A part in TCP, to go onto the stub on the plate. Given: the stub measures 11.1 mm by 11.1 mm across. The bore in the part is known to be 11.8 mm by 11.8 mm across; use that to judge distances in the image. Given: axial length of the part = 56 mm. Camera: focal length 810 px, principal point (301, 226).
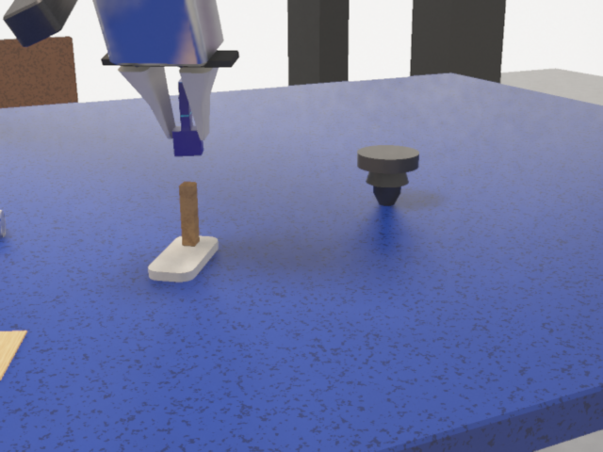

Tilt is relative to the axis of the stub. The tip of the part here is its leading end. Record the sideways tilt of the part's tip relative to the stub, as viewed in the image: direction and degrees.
Right, 2°
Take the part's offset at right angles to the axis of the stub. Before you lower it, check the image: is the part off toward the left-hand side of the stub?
No
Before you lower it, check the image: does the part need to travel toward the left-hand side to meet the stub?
Yes
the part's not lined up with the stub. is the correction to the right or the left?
to the left
